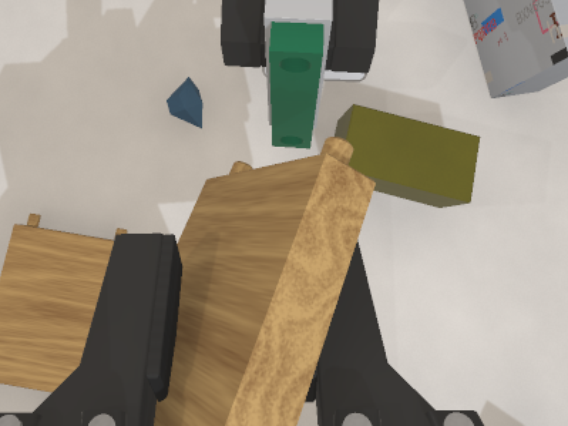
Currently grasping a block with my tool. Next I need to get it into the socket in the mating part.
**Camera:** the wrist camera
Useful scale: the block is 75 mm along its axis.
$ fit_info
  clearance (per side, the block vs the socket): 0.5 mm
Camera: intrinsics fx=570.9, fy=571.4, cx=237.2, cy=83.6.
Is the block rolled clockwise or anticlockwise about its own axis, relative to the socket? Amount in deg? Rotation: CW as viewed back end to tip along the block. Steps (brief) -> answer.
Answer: Across its tip, its midline runs from (275, 149) to (295, 161)
Matched to the socket, that would run from (274, 151) to (296, 159)
So it's rolled about 31° clockwise
Answer: clockwise, 31°
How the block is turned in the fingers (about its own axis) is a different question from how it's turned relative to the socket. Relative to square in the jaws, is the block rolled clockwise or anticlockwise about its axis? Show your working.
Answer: Across its tip, its midline runs from (275, 149) to (295, 161)
Square in the fingers, that would run from (274, 151) to (296, 159)
So it's rolled about 31° clockwise
Answer: clockwise
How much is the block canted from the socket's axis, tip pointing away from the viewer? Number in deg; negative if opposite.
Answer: 0
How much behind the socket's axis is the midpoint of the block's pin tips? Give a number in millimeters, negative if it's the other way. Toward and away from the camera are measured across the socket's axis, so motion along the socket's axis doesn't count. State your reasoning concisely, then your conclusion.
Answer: Tip at (285, 155), socket at (293, 108)
Gap along the axis ≈ 13.8 mm
Pushed straight in, it lands at (288, 99)
Its miss has a component of 8.1 px toward the viewer
Scale that way ≈ 1.75 px/mm
Offset = 8.1 / 1.75 = 4.6 mm
Answer: -4.6
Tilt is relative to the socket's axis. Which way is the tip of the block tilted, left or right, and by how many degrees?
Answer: Right, 17 degrees
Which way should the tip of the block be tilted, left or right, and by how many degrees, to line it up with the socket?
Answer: Left, 17 degrees
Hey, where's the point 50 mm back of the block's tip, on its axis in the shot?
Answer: (192, 386)
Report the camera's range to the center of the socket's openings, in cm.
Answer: 14.0 cm
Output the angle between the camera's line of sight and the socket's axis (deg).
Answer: 66°
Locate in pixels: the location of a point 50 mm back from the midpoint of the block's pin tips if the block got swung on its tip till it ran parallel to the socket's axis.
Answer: (269, 409)
